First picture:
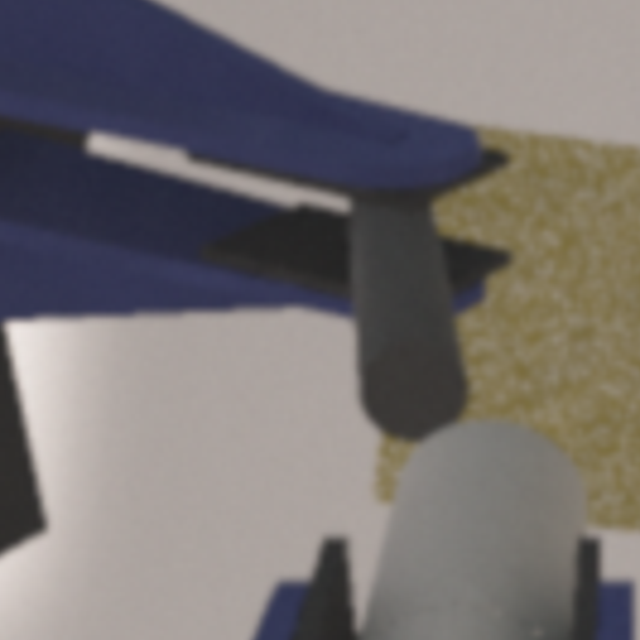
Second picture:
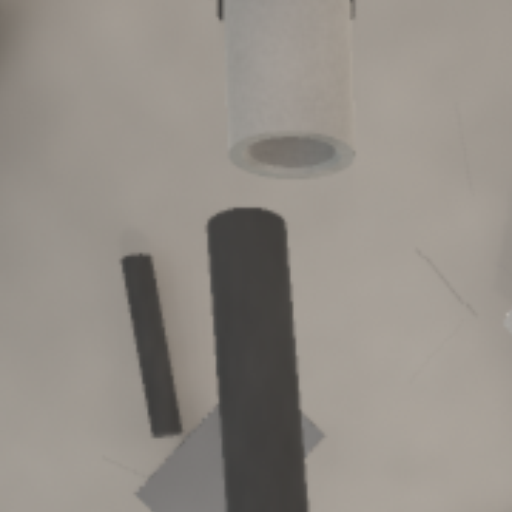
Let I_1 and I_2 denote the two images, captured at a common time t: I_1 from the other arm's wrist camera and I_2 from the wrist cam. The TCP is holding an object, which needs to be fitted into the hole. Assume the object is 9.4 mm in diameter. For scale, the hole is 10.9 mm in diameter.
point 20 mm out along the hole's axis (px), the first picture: (507, 398)
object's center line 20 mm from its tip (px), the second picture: (258, 390)
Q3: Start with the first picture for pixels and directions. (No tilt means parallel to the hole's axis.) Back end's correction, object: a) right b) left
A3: a
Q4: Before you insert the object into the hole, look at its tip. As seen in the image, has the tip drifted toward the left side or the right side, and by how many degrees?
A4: The right side, 8 degrees
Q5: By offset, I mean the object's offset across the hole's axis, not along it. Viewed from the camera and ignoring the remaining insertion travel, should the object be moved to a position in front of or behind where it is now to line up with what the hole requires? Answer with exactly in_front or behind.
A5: behind
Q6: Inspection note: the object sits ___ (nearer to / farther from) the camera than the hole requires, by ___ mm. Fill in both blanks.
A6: Nearer to, 3.4 mm
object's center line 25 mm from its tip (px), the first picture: (401, 295)
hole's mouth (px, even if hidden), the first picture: (491, 506)
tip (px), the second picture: (246, 226)
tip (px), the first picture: (414, 391)
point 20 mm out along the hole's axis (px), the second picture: (297, 318)
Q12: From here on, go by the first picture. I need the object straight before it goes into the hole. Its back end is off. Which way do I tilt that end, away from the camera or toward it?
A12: Toward the camera.
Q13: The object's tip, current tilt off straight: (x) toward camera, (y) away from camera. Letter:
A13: x
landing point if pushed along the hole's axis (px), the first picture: (399, 450)
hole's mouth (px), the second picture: (292, 156)
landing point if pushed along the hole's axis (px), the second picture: (243, 134)
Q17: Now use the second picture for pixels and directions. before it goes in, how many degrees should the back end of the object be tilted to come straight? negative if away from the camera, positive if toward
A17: -9°
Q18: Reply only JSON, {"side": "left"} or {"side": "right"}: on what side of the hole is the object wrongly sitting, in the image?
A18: {"side": "left"}
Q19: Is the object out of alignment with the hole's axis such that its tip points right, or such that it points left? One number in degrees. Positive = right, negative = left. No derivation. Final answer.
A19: -2
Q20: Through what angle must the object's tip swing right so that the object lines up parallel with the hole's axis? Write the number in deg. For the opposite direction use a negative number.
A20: 2
